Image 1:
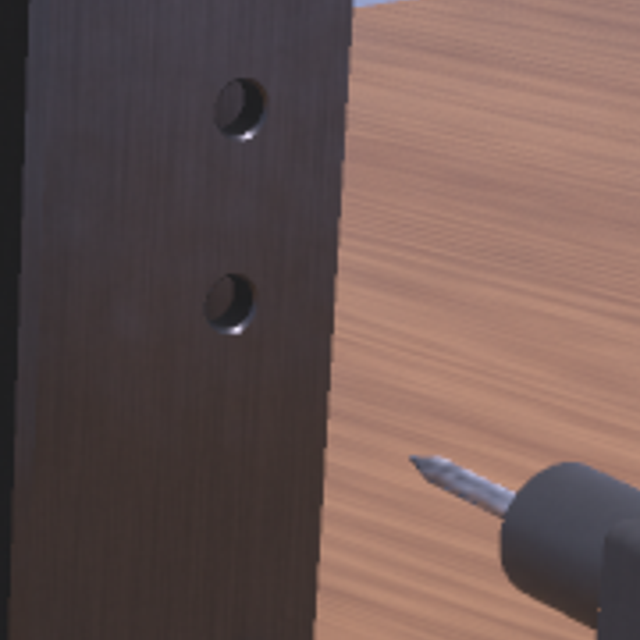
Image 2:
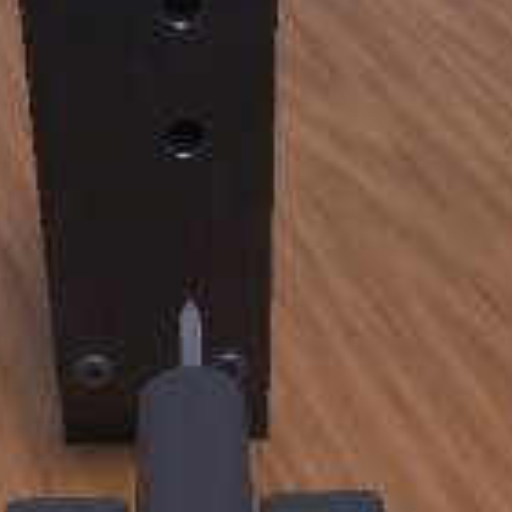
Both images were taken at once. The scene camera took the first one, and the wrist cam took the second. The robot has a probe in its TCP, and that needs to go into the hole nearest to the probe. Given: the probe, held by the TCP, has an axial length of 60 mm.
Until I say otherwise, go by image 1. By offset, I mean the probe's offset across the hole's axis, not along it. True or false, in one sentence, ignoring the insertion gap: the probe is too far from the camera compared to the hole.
True, it is too far from the camera.

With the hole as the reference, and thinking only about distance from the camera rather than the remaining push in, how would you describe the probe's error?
Further from the camera than the target

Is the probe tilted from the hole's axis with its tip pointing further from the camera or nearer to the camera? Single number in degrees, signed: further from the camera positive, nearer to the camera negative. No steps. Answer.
0
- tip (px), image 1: [410, 457]
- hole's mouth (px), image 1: [231, 303]
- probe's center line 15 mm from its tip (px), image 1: [521, 512]
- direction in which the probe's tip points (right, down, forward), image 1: [-0.47, -0.29, 0.83]
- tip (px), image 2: [189, 300]
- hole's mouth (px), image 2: [185, 138]
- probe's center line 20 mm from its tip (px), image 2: [192, 410]
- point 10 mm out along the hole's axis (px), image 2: [186, 176]
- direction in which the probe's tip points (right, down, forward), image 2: [-0.01, -0.63, 0.78]
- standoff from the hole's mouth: 27.9 mm
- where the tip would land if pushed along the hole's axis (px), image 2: [186, 179]
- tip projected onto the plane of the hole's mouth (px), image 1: [228, 367]

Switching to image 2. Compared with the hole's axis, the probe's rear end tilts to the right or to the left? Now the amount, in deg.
0 degrees
